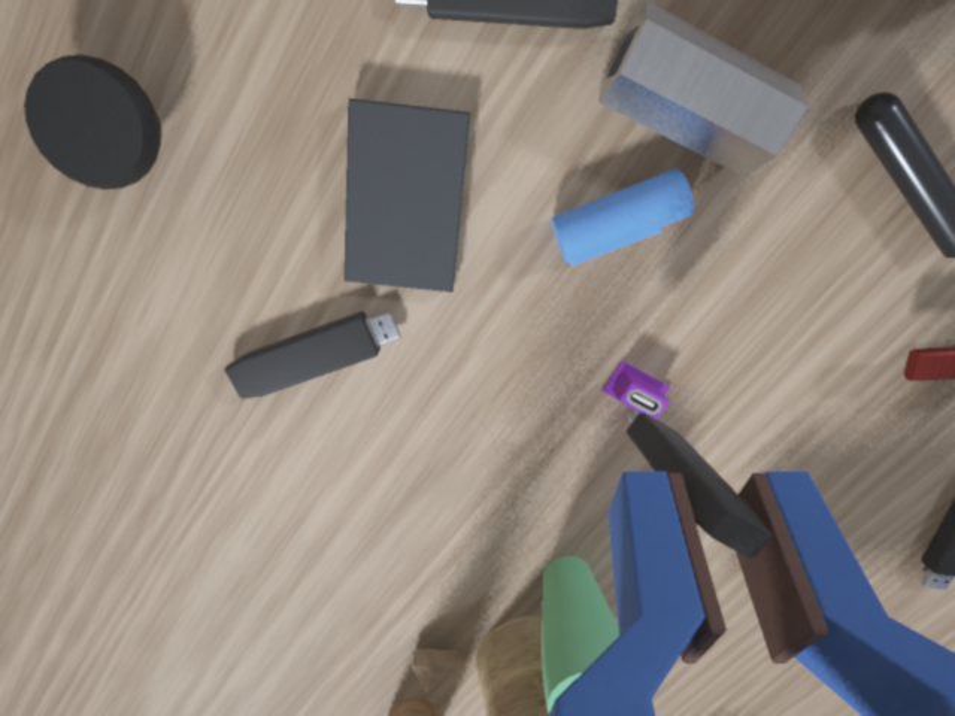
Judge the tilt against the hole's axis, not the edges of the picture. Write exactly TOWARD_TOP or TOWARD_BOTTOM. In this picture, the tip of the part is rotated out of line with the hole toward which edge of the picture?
TOWARD_BOTTOM

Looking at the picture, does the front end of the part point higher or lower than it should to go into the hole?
lower

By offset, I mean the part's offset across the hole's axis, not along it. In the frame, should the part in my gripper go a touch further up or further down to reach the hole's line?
down

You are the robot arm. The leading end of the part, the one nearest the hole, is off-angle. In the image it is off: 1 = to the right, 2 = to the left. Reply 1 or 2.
2

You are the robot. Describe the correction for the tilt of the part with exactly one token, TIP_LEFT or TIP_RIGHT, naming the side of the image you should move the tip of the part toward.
TIP_RIGHT

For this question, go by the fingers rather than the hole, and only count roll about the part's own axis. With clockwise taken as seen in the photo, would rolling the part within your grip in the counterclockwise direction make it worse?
No

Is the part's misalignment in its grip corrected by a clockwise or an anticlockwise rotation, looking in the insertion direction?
Anticlockwise

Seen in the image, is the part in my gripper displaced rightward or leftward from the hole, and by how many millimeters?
Leftward, 4.8 mm

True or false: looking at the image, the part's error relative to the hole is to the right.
False

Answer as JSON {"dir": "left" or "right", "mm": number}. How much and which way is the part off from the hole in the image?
{"dir": "left", "mm": 4.8}
